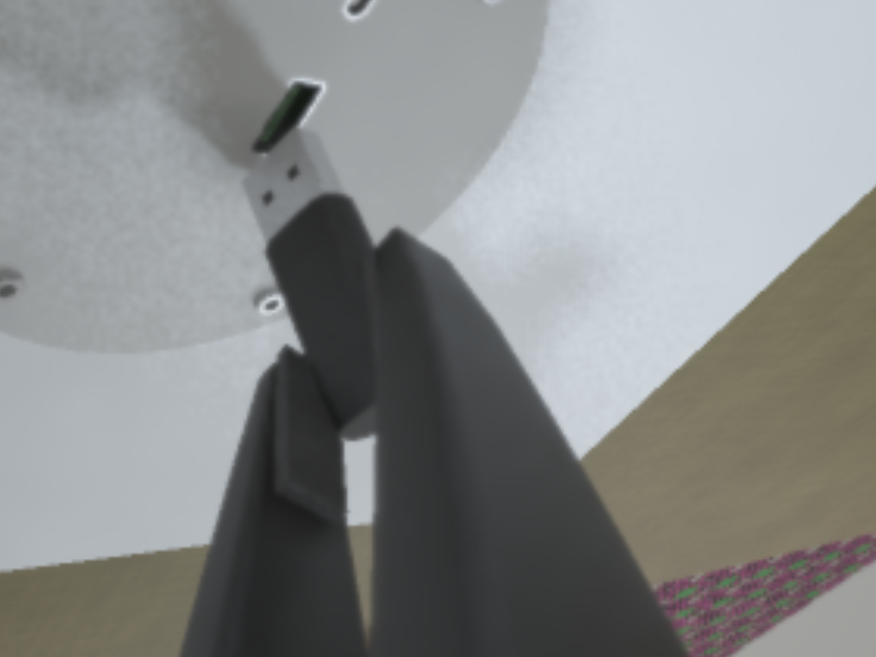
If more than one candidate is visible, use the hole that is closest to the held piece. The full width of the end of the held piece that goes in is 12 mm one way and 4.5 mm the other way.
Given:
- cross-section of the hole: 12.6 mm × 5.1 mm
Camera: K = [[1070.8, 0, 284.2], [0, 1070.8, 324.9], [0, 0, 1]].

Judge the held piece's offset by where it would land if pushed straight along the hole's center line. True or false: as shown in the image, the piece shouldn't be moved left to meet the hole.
True

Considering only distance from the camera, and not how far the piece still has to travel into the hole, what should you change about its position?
Move it closer to the camera

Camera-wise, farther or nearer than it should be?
Farther

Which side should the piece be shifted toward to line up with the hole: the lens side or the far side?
the lens side

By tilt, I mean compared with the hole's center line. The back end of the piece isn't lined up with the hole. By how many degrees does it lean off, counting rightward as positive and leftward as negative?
-4°

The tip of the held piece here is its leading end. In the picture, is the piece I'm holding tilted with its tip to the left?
No

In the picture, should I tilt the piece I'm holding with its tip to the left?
Yes

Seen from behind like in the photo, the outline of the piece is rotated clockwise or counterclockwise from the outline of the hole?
clockwise

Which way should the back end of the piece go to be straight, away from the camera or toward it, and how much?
Toward the camera, 3 degrees.
